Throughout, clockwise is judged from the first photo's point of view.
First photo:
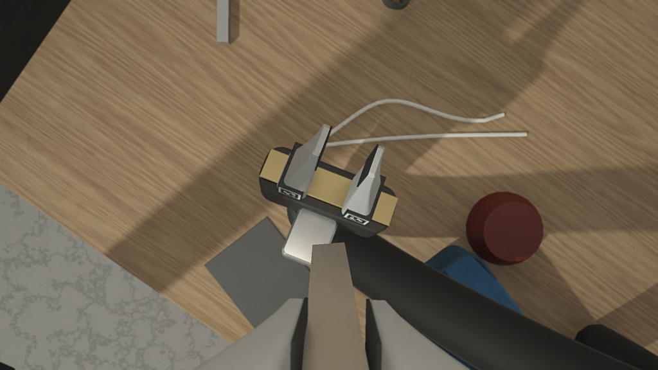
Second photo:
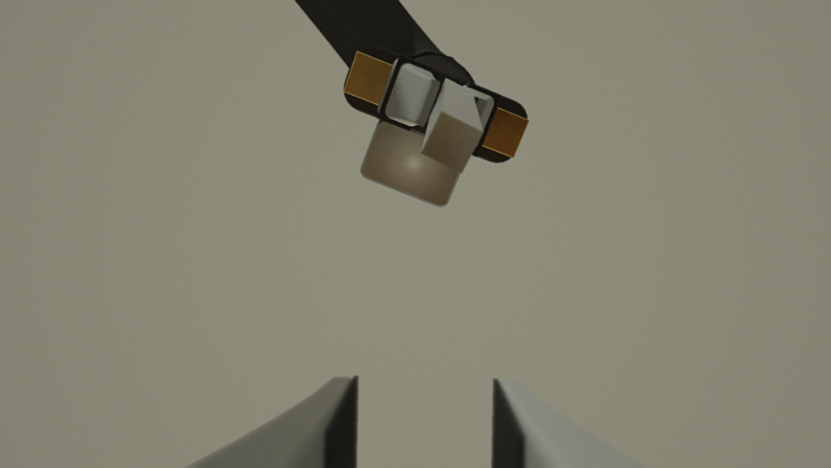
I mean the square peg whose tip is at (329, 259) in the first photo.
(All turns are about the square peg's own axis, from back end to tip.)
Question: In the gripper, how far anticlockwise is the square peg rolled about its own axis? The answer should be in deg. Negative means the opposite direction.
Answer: 5

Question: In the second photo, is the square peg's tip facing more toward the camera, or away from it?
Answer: Toward
